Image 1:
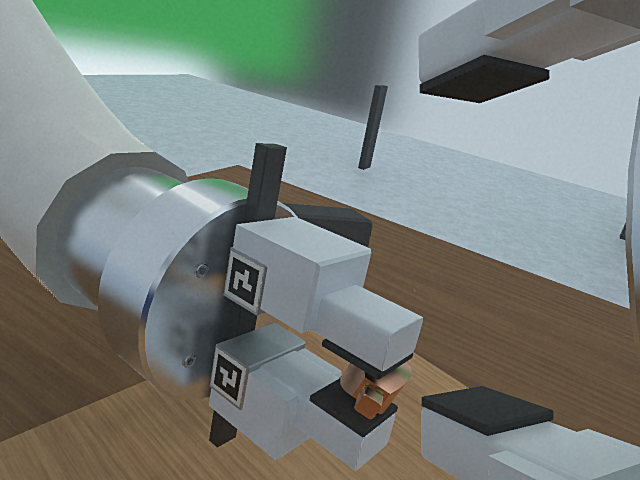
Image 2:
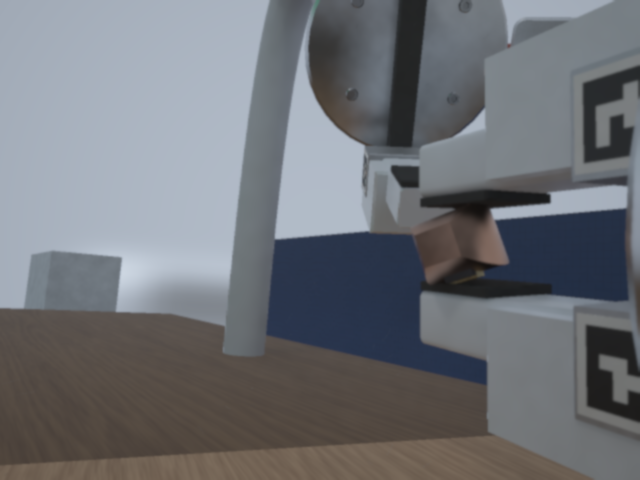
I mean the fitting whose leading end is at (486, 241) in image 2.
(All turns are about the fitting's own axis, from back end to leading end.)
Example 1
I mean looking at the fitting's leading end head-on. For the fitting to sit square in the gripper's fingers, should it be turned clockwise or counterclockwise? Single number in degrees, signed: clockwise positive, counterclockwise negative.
-18.3
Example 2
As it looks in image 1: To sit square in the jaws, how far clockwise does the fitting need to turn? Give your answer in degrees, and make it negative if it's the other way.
-18.3
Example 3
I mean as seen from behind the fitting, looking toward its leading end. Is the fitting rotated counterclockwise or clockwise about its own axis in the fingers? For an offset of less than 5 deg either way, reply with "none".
Counterclockwise
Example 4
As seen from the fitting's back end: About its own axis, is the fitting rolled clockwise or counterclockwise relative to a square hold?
Counterclockwise
